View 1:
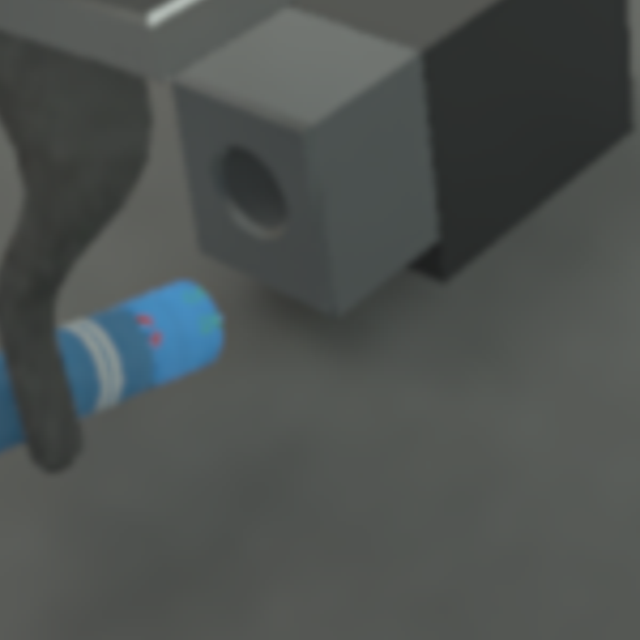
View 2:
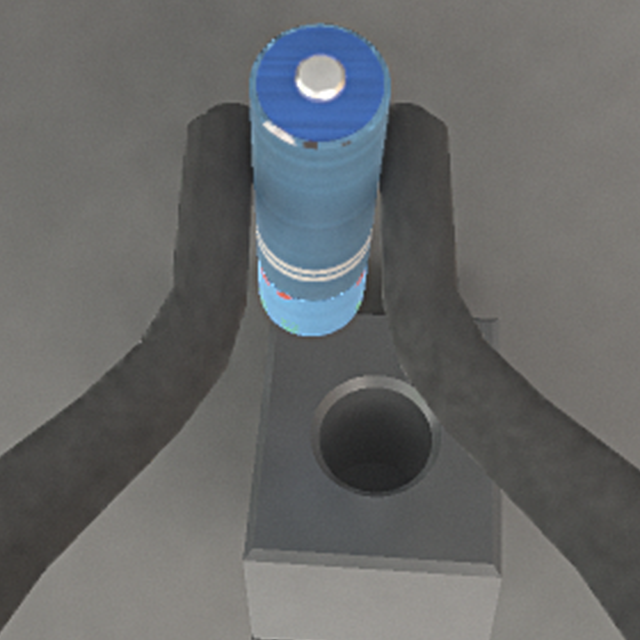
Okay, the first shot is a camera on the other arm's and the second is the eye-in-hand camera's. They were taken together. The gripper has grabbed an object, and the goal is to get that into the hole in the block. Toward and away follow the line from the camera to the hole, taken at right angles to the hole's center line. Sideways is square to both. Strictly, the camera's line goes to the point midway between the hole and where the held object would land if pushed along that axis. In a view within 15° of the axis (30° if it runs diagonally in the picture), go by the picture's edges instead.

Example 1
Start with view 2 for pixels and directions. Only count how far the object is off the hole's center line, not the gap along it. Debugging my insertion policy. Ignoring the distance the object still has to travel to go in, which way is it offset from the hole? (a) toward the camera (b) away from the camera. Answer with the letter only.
b
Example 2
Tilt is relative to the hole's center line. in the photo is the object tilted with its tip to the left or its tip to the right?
left
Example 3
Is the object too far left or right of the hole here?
left
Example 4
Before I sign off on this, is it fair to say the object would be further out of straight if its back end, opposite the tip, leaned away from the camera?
No
